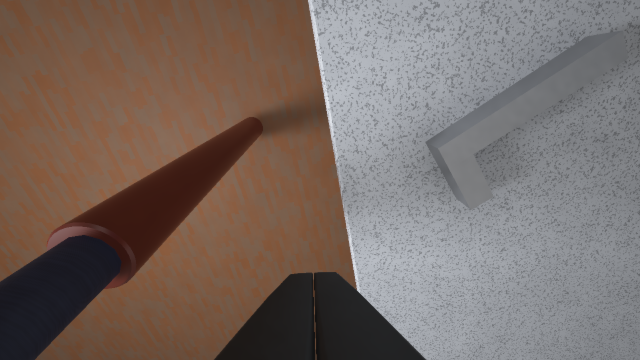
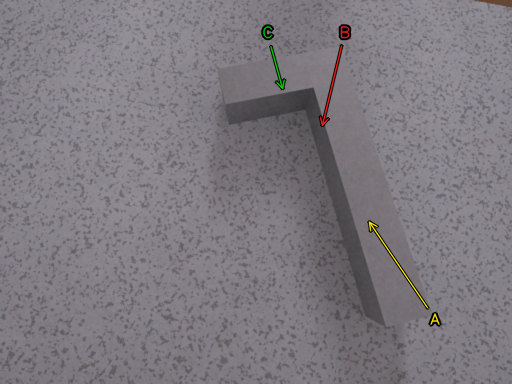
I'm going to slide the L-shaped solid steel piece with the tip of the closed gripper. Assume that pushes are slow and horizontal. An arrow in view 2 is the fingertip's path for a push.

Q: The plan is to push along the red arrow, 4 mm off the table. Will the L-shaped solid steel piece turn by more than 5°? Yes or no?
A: Yes

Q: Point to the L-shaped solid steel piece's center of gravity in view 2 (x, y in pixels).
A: (329, 154)
